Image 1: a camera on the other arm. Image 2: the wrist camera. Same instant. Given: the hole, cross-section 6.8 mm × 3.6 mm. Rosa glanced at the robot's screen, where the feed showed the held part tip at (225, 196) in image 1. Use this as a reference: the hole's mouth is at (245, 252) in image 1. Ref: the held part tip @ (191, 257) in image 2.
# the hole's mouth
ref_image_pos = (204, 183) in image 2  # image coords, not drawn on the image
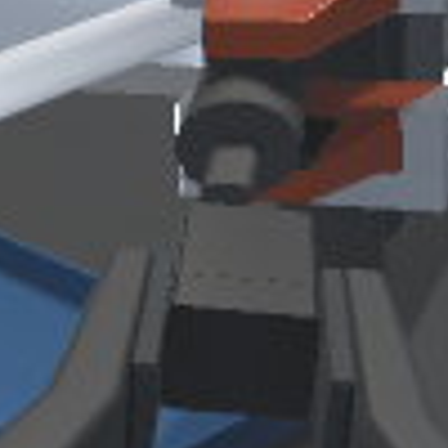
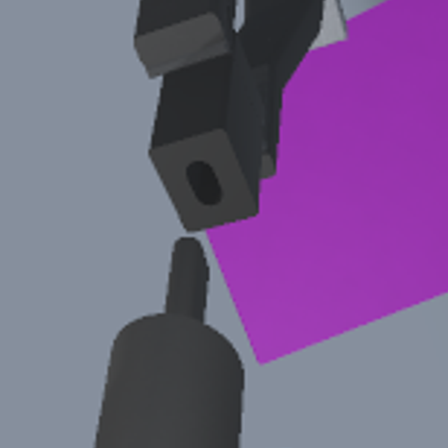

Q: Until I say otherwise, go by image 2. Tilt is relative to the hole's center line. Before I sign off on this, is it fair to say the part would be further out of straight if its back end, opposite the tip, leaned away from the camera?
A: Yes
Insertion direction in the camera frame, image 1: [0.00, 0.25, -0.97]
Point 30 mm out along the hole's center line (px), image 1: (249, 156)
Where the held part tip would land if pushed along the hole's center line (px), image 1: (219, 257)
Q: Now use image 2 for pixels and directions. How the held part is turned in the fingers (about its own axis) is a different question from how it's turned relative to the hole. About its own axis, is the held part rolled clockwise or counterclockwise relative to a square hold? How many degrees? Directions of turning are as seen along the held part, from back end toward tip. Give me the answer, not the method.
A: 0°
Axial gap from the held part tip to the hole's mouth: 17.5 mm
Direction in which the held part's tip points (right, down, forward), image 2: [0.07, -0.81, 0.59]
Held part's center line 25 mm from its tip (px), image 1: (242, 126)
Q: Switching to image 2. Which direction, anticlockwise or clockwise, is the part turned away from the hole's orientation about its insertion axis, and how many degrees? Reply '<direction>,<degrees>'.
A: clockwise,8
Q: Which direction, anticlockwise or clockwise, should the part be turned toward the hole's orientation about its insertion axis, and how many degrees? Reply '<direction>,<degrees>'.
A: anticlockwise,8
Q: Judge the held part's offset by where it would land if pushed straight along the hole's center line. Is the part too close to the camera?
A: Yes.
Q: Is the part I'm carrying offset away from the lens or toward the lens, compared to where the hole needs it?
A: It's offset toward the lens.
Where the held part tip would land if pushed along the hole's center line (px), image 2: (203, 164)
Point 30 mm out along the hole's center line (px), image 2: (183, 355)
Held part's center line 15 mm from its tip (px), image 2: (179, 359)
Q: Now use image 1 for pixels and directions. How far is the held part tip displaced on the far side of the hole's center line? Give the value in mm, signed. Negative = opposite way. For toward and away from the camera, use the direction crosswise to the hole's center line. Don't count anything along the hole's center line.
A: 0.8
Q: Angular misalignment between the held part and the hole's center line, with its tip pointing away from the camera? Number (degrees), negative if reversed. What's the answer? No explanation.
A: 1
